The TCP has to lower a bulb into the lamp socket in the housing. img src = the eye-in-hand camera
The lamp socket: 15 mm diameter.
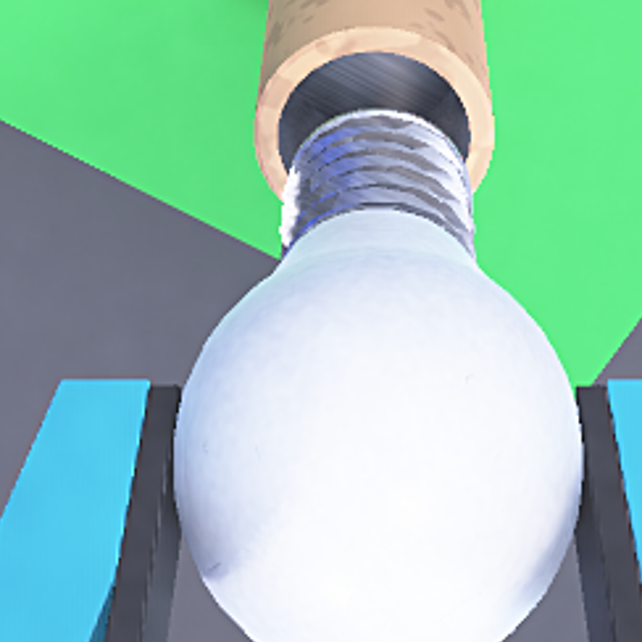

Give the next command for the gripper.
It's lined up and straight, so guide it straight in.
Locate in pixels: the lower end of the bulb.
(377, 185)
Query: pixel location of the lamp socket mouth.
(373, 137)
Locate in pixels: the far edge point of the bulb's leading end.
(377, 262)
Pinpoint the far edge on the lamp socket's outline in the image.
(373, 221)
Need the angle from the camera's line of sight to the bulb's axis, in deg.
32
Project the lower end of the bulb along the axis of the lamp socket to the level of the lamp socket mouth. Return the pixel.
(377, 142)
